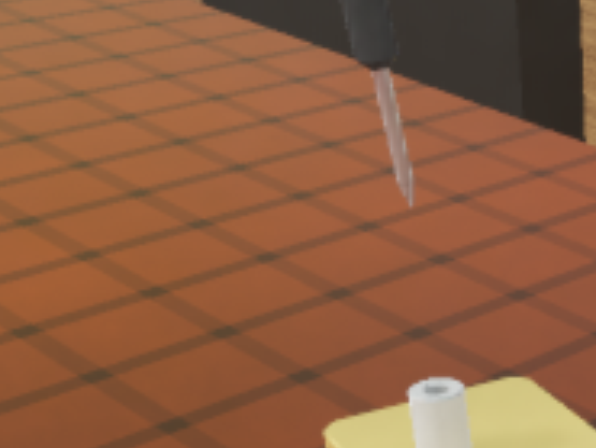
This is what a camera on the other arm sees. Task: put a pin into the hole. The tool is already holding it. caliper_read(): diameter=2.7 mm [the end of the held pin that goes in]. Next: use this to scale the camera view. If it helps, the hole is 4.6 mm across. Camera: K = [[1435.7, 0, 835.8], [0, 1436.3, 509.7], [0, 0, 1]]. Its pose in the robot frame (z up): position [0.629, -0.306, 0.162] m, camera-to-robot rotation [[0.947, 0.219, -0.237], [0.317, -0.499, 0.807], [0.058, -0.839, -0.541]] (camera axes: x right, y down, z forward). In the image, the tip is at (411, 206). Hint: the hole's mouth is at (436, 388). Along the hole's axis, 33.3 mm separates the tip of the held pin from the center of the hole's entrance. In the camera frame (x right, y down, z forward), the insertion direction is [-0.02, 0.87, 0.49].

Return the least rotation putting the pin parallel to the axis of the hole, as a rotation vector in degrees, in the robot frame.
[-4, 3, 0]

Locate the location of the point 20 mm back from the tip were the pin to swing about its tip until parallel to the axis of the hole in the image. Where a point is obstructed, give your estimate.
(395, 86)

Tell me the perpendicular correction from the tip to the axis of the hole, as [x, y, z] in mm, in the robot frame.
[0.4, -0.5, 0.0]

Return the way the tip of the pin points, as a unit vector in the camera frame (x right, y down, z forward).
[0.06, 0.84, 0.54]

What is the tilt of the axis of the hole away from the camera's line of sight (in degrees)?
66

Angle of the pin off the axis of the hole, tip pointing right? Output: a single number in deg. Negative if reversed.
5

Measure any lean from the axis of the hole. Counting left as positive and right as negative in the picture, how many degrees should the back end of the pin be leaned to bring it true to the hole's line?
-5°

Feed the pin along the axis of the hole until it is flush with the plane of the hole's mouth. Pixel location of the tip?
(435, 387)

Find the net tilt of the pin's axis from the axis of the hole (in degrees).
5
